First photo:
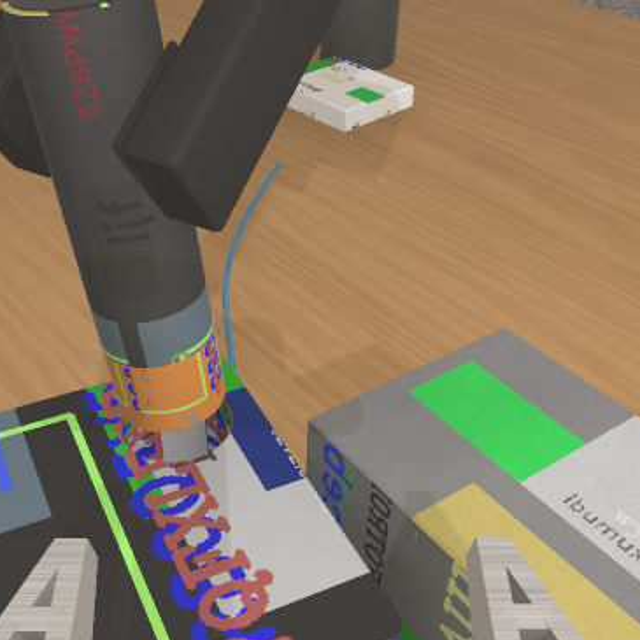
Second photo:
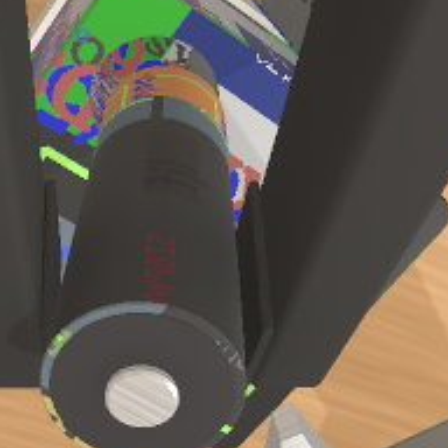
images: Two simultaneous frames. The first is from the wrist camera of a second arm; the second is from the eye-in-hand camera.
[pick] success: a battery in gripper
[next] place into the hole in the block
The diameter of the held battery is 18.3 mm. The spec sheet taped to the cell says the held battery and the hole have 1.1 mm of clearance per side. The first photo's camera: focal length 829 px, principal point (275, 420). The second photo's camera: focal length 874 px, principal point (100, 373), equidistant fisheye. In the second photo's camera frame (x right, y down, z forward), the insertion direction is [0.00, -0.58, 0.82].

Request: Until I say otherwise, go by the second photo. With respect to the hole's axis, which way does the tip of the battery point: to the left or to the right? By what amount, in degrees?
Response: Right, 5°
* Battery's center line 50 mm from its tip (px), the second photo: (150, 299)
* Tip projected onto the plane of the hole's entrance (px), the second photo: (161, 107)
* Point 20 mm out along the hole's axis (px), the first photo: (166, 331)
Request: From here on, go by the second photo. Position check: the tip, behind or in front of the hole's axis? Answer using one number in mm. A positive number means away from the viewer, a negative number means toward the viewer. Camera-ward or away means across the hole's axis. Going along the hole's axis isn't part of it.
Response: 2
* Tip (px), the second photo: (164, 122)
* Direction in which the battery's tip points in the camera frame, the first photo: [0.10, 0.74, 0.67]
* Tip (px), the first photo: (172, 397)
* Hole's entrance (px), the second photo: (154, 98)
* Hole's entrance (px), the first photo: (176, 421)
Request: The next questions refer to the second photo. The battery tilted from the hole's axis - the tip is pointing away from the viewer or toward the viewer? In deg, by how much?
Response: Toward, 1°
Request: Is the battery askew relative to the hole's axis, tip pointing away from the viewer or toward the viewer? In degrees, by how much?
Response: Toward, 1°
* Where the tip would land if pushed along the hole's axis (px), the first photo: (176, 428)
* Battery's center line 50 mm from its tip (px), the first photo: (104, 111)
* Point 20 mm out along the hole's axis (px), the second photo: (162, 141)
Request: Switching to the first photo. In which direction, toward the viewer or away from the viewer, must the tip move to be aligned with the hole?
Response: Away
